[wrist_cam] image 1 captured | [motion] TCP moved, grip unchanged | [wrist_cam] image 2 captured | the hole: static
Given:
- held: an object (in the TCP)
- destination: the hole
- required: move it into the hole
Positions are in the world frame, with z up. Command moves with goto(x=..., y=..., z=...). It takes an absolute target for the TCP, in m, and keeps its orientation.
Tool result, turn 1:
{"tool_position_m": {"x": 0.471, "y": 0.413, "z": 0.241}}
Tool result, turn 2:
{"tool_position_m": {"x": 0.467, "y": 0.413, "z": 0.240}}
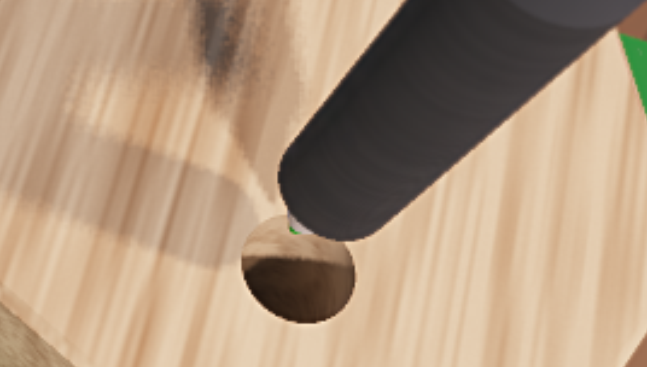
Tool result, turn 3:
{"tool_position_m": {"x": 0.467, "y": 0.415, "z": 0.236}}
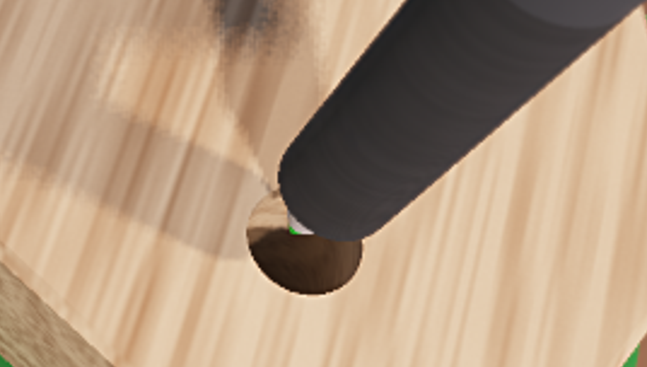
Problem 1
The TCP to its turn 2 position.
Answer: goto(x=0.467, y=0.413, z=0.240)
